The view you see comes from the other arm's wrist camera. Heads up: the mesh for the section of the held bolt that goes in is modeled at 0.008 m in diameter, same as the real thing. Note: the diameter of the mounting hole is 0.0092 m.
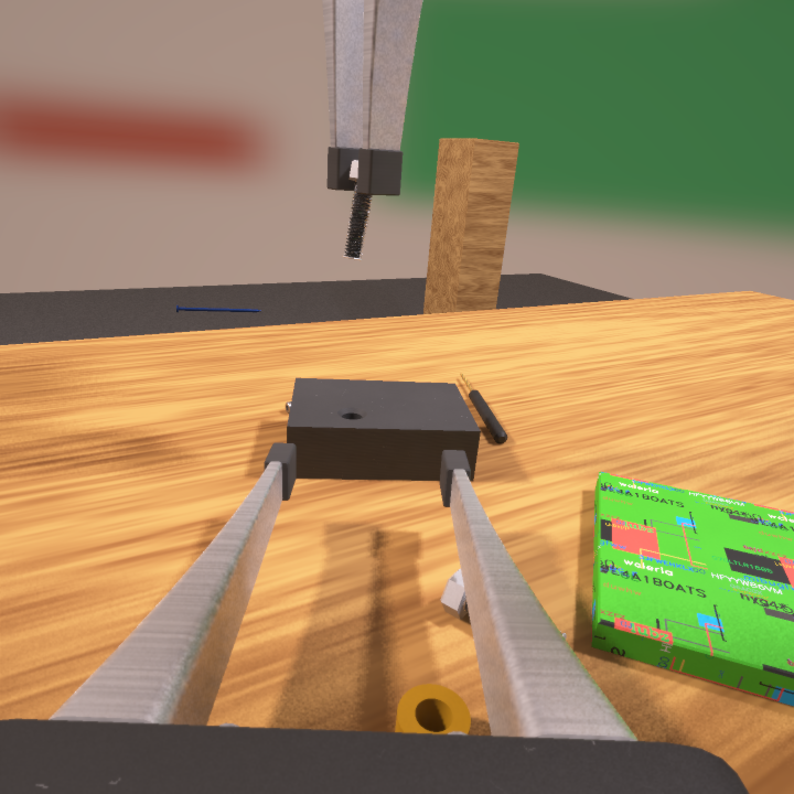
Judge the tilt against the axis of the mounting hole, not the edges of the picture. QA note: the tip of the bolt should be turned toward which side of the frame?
Right

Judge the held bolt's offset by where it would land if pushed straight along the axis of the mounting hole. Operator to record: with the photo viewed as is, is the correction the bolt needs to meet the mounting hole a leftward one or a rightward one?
Rightward

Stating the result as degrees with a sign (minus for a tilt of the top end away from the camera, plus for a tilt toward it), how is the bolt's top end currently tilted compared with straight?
-9°
